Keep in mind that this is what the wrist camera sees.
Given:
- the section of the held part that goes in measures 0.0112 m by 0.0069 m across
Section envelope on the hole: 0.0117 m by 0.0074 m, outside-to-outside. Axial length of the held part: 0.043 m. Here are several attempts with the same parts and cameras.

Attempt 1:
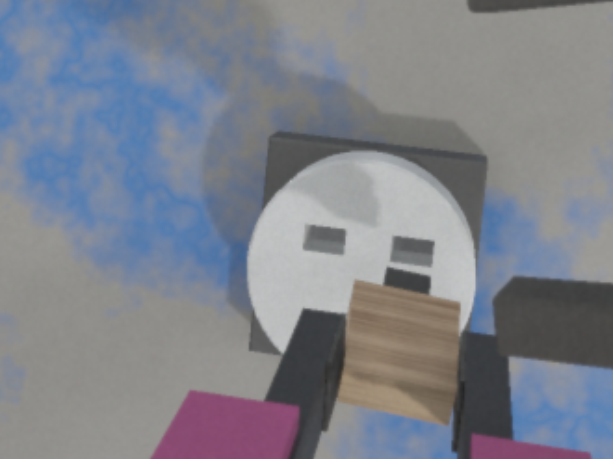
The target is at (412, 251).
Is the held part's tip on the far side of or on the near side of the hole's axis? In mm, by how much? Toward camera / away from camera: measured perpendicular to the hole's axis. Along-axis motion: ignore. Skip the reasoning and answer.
far side, 2.8 mm

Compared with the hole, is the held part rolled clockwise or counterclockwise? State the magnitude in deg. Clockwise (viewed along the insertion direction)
clockwise, 6.2 degrees

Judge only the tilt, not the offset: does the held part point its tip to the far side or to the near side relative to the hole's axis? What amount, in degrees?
near side, 8.7 degrees

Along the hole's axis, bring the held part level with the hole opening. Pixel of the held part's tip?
(410, 261)

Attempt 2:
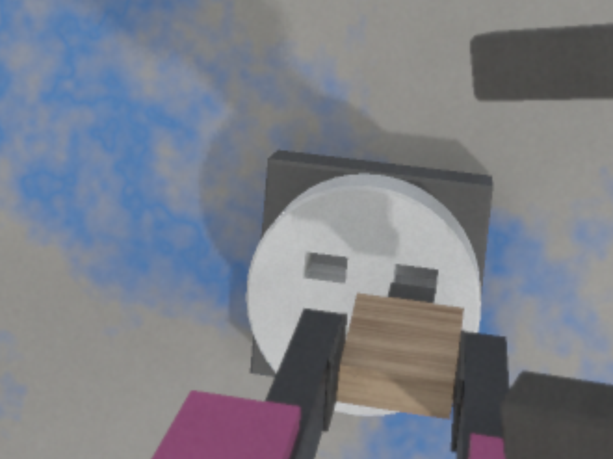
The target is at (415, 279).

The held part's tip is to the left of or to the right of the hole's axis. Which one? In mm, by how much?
0.0 mm

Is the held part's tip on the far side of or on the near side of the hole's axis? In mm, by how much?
0.0 mm

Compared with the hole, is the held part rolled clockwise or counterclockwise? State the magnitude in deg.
0.0 degrees

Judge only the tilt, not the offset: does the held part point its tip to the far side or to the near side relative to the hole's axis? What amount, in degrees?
0.0 degrees

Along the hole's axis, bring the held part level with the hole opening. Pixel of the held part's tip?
(415, 279)

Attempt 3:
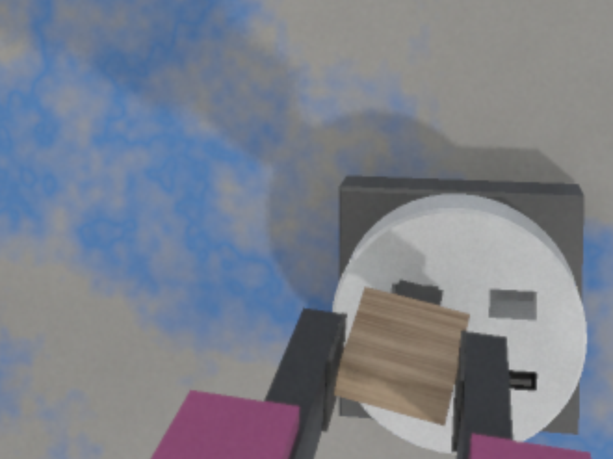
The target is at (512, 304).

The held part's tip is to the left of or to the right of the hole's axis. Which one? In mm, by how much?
left, 23.2 mm

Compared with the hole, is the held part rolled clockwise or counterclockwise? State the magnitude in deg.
clockwise, 10.9 degrees

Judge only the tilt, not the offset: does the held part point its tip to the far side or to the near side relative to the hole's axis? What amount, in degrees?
near side, 0.5 degrees

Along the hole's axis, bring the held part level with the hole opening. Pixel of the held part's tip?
(419, 296)

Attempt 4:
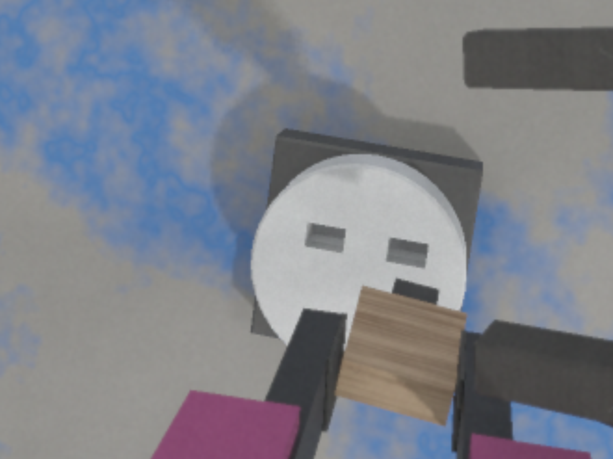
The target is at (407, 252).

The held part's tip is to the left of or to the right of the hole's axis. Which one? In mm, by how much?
right, 4.5 mm

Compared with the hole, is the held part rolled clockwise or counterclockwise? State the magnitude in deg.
clockwise, 4.1 degrees

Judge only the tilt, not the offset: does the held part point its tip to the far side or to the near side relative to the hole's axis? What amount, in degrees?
near side, 0.8 degrees

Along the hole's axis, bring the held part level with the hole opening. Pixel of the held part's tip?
(422, 254)

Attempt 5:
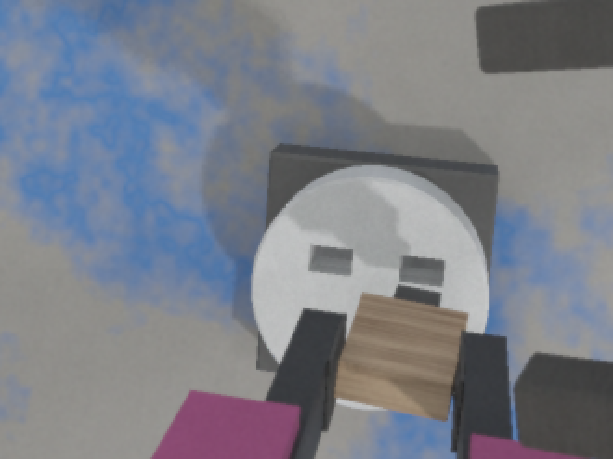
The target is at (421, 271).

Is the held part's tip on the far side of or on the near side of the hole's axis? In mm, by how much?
far side, 4.0 mm

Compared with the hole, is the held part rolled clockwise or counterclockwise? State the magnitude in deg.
clockwise, 3.2 degrees

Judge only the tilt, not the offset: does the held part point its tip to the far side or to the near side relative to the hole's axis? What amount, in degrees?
far side, 0.7 degrees

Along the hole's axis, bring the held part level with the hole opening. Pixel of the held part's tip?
(420, 285)

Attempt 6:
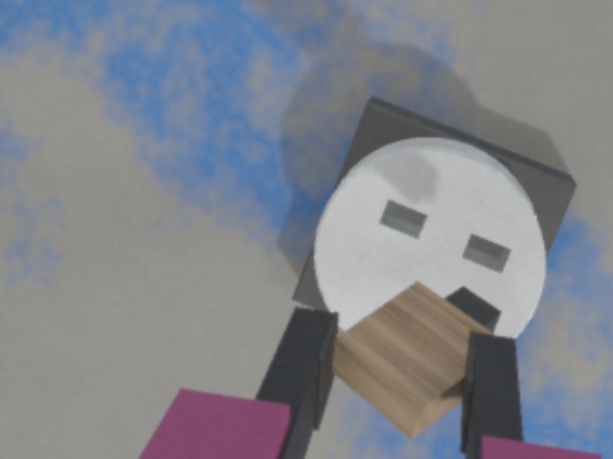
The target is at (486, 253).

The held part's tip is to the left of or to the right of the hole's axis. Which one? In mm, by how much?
left, 2.7 mm

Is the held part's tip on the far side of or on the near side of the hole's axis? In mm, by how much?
far side, 5.6 mm

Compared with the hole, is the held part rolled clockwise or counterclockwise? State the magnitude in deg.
counterclockwise, 0.9 degrees

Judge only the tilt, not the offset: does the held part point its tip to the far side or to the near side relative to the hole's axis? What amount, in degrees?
far side, 2.5 degrees

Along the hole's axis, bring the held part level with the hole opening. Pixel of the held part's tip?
(477, 273)

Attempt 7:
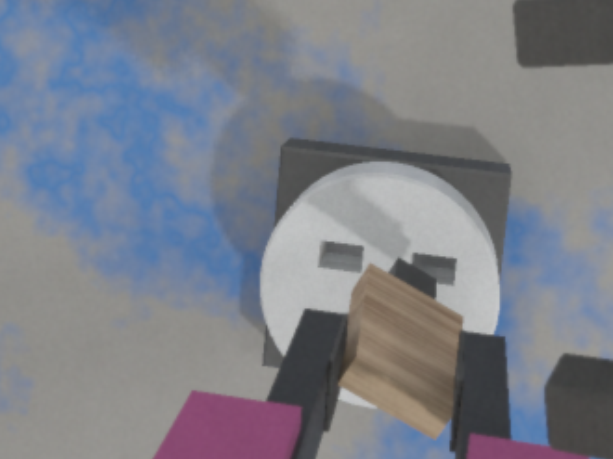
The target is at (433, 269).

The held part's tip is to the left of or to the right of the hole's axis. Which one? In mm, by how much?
left, 5.3 mm

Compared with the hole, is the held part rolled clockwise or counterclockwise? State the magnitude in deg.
clockwise, 25.6 degrees

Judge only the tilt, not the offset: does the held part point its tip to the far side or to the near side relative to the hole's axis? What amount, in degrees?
near side, 8.8 degrees

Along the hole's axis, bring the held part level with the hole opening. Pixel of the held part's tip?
(413, 265)

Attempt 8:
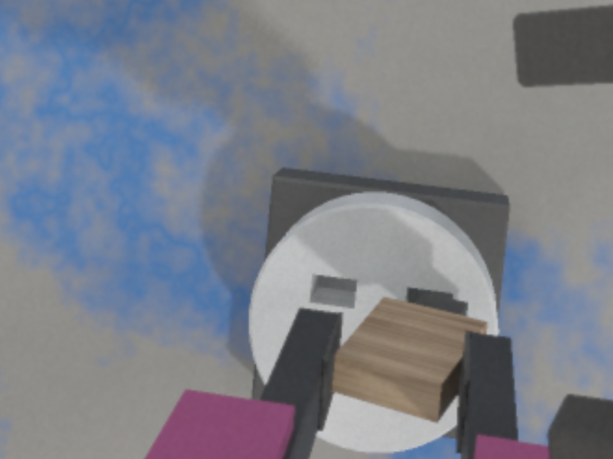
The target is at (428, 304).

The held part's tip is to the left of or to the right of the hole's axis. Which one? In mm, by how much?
right, 4.3 mm

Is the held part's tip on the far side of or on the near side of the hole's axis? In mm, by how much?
far side, 0.3 mm

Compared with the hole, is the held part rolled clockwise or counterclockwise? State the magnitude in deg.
0.0 degrees

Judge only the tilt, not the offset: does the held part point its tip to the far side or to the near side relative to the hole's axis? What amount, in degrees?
0.0 degrees

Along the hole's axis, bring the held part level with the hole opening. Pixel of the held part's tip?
(445, 308)
